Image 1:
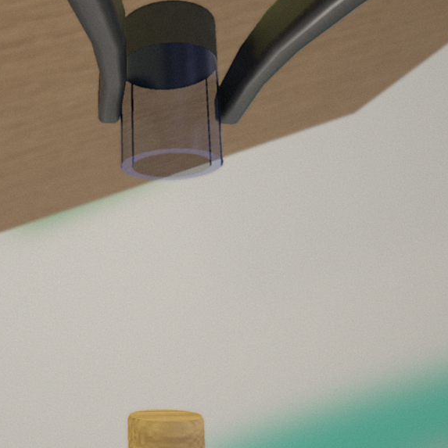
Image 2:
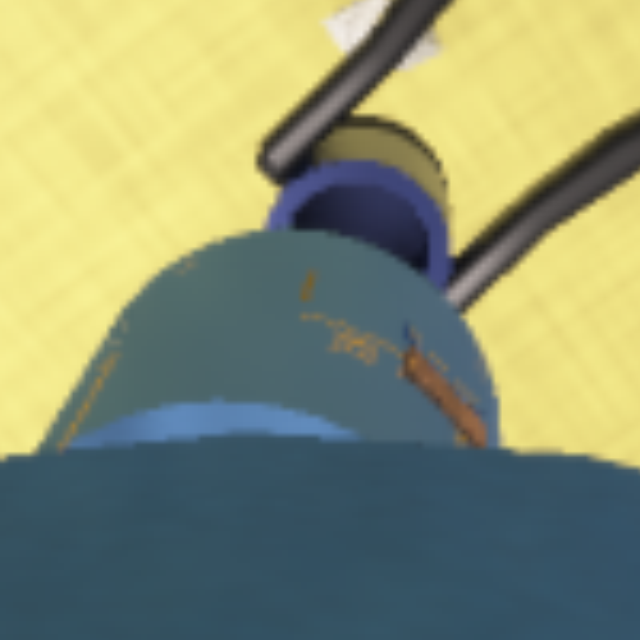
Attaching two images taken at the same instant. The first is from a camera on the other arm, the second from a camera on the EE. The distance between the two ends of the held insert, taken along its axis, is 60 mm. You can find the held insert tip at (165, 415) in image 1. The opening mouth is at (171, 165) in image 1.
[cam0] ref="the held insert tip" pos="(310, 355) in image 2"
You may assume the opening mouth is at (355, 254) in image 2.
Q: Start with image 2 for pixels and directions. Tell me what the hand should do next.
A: Move the held insert 2.1 mm right and 1.5 mm down in the image. Then push it straight in.
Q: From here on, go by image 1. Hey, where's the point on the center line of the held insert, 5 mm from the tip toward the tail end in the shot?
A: (166, 445)
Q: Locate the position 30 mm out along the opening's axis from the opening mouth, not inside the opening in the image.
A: (176, 323)
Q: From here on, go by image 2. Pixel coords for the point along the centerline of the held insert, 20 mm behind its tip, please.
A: (290, 433)
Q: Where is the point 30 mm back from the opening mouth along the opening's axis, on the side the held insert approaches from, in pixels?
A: (344, 326)
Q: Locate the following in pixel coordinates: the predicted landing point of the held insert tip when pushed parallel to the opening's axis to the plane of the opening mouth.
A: (335, 239)
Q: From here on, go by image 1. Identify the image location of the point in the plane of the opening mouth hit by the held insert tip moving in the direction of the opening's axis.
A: (158, 166)
